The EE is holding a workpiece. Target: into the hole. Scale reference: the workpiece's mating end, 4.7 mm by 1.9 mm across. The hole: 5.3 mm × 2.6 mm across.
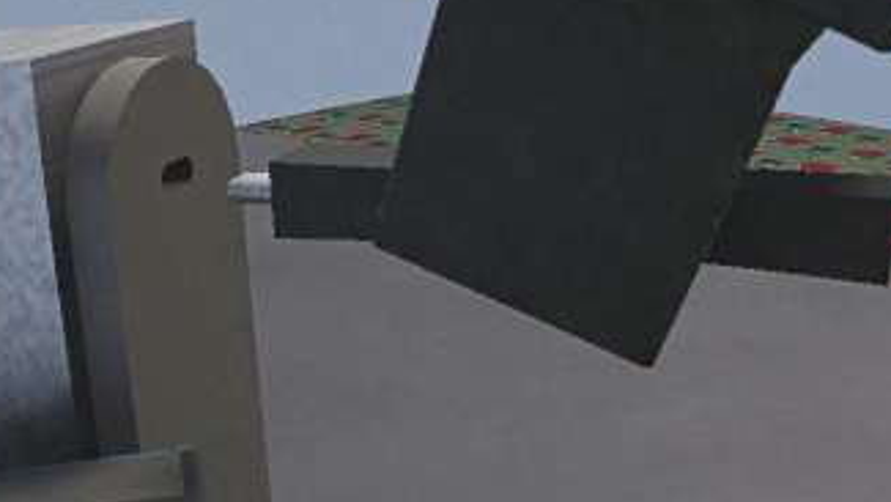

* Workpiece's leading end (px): [239, 187]
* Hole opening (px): [177, 174]
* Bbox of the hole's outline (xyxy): [162, 156, 192, 191]
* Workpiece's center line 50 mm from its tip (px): [845, 225]
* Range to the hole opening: 12.4 cm
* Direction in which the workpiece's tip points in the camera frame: [-0.93, -0.12, 0.34]
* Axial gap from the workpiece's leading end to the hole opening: 0.008 m
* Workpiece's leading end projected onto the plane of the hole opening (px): [158, 185]
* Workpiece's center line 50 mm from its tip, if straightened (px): [846, 219]

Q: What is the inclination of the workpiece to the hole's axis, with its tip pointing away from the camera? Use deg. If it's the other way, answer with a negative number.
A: 0

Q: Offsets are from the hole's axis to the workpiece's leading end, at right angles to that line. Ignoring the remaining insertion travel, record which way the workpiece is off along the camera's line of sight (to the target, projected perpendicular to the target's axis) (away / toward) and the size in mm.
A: Toward, 3 mm

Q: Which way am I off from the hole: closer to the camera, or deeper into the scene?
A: Closer to the camera.

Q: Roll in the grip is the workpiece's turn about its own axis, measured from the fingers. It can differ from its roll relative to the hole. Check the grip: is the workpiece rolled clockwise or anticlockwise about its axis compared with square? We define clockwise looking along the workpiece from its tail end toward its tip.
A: Clockwise

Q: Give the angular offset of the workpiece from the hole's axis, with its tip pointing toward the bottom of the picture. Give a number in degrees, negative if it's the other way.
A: -1
